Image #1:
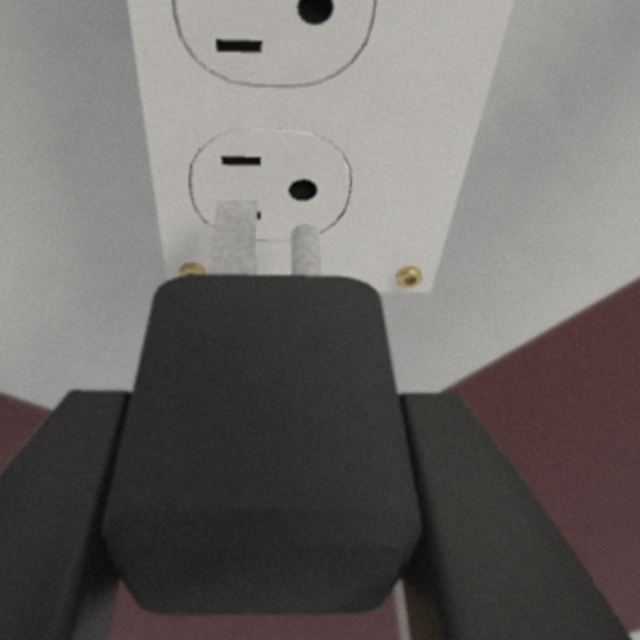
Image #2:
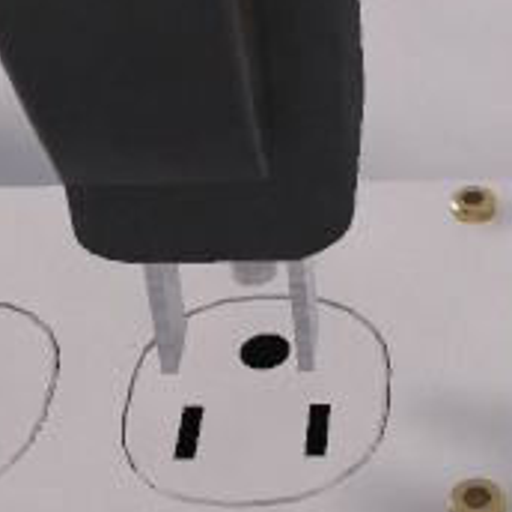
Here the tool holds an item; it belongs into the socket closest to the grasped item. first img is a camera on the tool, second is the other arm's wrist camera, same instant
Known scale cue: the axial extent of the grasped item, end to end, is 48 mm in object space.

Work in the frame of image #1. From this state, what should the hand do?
It's lined up and straight, so push it straight in.
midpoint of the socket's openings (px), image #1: (270, 189)
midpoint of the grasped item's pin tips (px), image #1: (269, 231)
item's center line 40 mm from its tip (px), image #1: (264, 491)
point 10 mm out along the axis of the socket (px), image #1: (269, 228)
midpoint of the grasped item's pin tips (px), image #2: (248, 314)
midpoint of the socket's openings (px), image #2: (258, 392)
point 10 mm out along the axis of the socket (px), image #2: (249, 319)
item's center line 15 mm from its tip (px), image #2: (233, 193)
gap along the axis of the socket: 11 mm
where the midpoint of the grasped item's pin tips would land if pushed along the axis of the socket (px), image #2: (258, 392)
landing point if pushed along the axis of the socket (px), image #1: (270, 189)
